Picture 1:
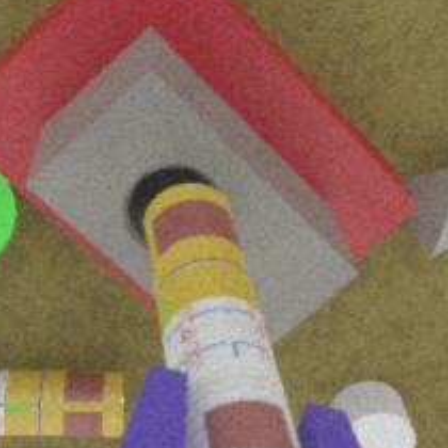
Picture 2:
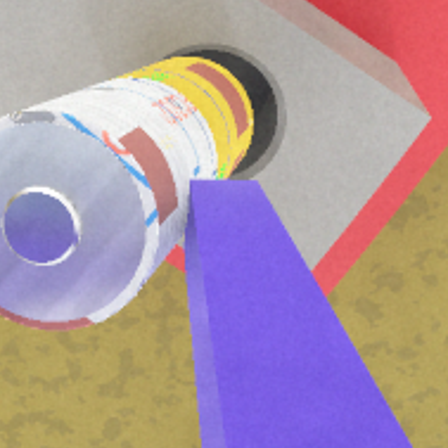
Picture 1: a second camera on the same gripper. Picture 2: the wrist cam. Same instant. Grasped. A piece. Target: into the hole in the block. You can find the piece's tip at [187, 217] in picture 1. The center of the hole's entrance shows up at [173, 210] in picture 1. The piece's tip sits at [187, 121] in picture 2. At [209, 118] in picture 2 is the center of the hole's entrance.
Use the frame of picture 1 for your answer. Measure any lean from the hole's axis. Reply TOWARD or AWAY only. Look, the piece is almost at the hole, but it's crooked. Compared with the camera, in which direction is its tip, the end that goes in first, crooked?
TOWARD
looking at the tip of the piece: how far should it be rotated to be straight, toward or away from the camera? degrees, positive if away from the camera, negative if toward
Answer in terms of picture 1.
+11°
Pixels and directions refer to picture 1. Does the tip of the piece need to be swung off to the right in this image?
Yes.
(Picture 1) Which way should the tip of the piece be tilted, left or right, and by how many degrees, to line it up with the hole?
Right, 5 degrees
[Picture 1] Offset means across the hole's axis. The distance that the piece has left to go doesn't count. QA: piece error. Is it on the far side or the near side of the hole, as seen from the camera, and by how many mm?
Far side, 1 mm
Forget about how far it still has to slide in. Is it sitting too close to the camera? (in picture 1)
No
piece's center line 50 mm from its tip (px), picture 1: [230, 407]
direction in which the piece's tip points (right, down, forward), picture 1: [-0.17, -0.52, 0.84]
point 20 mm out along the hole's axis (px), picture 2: [205, 165]
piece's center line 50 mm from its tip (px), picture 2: [93, 189]
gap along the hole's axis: 2 mm
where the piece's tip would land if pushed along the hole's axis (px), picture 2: [188, 117]
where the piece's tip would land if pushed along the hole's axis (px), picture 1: [186, 213]
